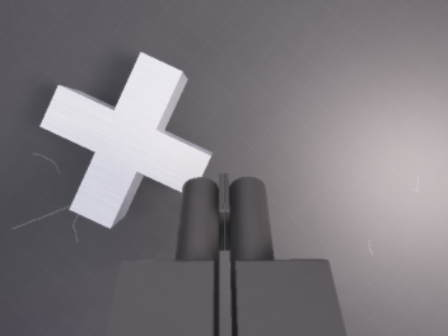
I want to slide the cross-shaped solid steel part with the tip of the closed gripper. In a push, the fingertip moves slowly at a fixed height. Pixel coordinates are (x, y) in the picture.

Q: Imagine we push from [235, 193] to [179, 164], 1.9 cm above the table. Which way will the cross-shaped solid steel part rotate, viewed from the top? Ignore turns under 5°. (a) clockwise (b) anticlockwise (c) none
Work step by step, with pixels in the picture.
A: In the picture, it goes mostly left.
The center of mass is at [132, 140].
The push's line passes through the center of mass.
Pushing left, through the center of mass, slides it with almost no turn.
Answer: c
